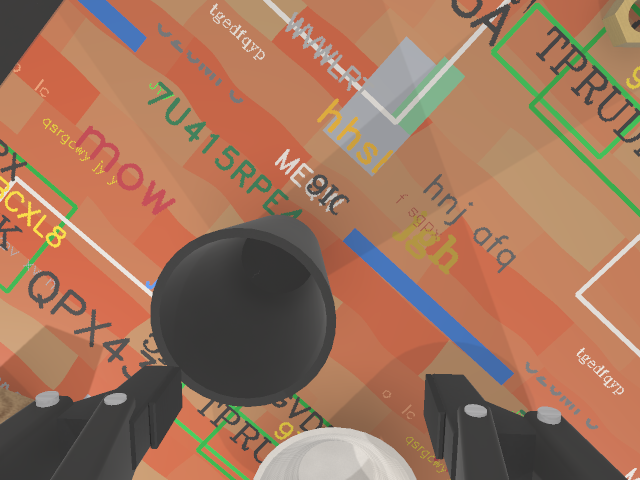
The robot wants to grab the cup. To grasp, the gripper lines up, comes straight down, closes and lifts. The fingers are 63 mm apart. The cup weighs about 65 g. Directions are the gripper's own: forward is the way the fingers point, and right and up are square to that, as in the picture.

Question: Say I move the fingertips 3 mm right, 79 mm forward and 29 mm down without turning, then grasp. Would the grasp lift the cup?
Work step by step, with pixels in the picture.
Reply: Open fingertips: [249, 364] and [399, 369]
Their height above the table: 85 mm
Way in: a finger hits the cup at [234, 403].
Answer: No.

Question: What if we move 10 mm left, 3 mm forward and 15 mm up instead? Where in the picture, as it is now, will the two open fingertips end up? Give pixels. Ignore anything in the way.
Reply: [147, 326] and [387, 332]

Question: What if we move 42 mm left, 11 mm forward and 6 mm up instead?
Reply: [47, 343] and [266, 349]
